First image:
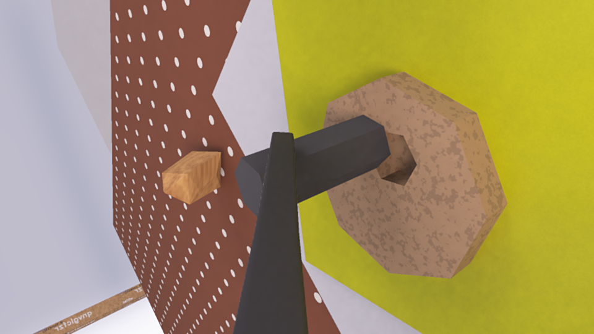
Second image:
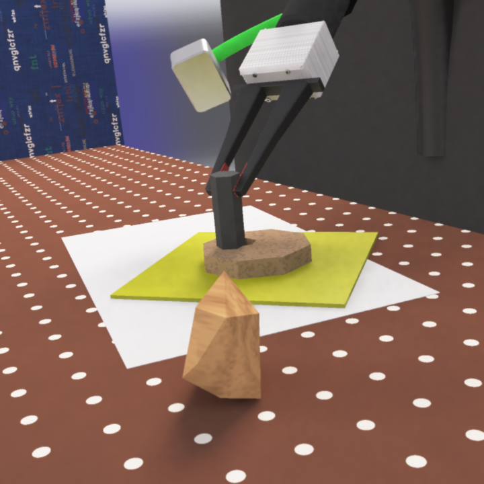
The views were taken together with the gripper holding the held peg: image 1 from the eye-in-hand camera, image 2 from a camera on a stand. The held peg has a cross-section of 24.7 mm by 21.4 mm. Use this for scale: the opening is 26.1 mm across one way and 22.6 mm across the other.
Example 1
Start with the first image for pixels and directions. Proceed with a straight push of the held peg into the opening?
Not yet. Swing the held peg's back end 3° toward the camera, pivoting on its leading end. Twist it 16° counterclockwise, as seen from its back end. Shift the held peg 10 mm down in the image and 7 mm toward the camera. Then guide it straight in.
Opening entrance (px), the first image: (391, 158)
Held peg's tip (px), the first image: (370, 141)
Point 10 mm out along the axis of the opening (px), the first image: (375, 165)
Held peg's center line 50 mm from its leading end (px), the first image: (276, 179)
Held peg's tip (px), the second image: (231, 245)
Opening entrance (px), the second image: (241, 242)
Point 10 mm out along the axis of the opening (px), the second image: (240, 230)
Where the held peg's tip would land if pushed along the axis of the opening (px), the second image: (231, 245)
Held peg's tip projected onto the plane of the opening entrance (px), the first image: (371, 141)

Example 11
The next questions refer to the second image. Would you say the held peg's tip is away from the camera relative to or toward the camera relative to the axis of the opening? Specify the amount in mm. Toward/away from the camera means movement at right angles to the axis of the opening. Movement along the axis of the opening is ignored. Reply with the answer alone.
Toward, 8 mm

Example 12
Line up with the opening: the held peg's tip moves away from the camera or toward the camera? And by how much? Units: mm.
Away, 8 mm

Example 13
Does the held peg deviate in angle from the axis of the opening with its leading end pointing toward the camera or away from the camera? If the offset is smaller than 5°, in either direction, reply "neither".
neither

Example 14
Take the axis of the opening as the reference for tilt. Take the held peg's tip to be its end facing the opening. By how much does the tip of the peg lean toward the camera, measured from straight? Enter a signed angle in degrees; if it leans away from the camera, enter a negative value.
-3°
